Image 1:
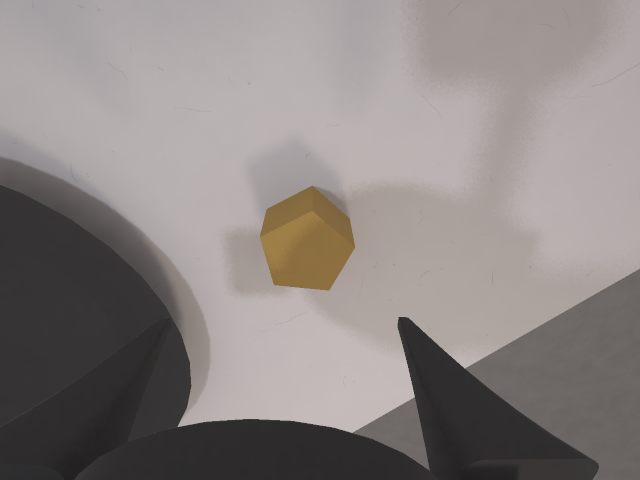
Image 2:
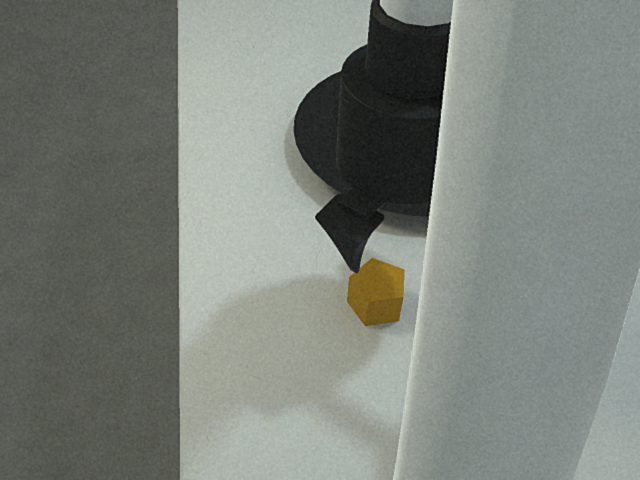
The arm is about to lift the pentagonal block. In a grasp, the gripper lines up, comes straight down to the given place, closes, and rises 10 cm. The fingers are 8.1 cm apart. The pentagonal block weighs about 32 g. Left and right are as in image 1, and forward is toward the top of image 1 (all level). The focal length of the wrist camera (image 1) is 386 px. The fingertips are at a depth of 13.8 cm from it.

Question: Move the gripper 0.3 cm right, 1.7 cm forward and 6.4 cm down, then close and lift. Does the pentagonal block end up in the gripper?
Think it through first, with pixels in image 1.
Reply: Open fingertips: [214, 205] and [382, 205]
Their height above the table: 0.8 cm
Way in: clear.
The fingers overlap it by 2.1 cm from their tips.
They meet a corner or a slope.
That's too steep for friction to hold.
Answer: No.

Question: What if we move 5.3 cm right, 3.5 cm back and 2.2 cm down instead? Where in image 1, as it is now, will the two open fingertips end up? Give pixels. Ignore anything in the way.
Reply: [318, 346] and [496, 345]

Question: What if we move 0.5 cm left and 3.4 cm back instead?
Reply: [174, 387] and [377, 386]

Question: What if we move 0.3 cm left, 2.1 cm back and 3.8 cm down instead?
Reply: [198, 302] and [371, 301]

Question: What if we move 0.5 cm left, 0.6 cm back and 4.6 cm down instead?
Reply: [194, 266] and [367, 266]

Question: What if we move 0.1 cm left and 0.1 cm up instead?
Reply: [165, 325] and [394, 324]

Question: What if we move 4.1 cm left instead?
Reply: [55, 323] and [284, 322]
